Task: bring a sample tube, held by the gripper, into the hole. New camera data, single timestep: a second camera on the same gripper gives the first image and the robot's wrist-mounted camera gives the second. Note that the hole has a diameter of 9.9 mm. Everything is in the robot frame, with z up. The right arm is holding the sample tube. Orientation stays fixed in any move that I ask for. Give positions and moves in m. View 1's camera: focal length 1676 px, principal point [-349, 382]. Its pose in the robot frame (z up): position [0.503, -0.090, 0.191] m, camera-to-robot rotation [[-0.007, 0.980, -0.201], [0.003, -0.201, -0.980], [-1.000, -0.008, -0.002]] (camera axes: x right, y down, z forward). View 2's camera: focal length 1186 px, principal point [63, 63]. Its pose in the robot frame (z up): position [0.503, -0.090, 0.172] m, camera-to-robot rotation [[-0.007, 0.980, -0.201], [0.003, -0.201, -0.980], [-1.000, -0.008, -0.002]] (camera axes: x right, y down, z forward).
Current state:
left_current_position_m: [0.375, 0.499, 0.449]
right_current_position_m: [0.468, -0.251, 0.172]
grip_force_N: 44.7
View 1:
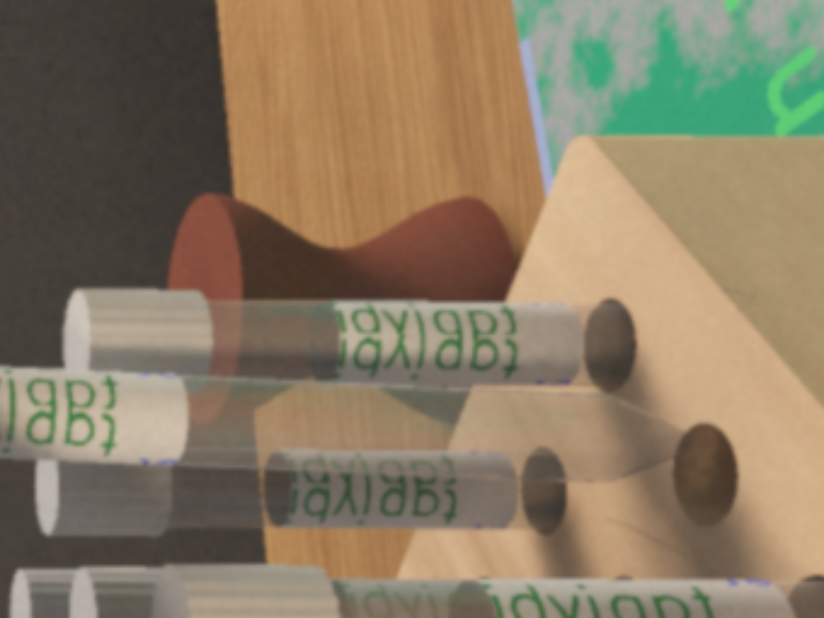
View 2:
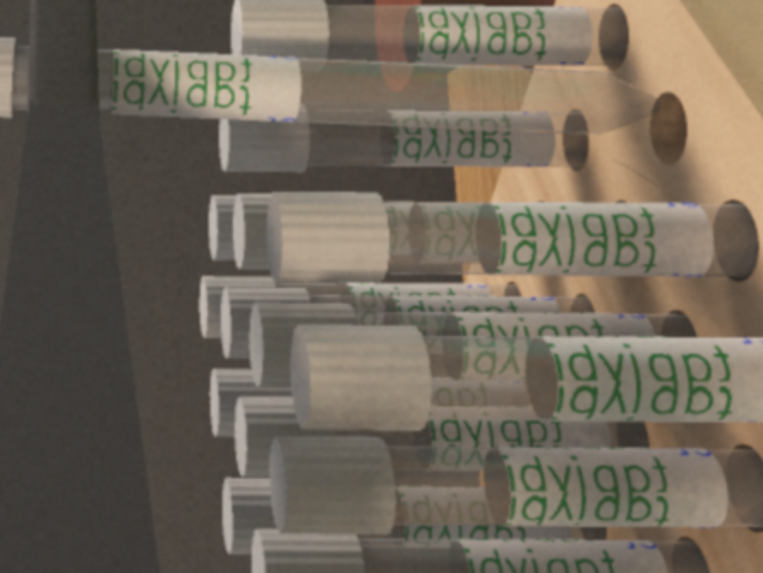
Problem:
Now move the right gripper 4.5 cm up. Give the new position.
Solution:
[0.468, -0.251, 0.217]
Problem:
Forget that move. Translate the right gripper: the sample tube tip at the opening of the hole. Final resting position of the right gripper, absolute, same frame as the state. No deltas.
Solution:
[0.471, -0.249, 0.172]
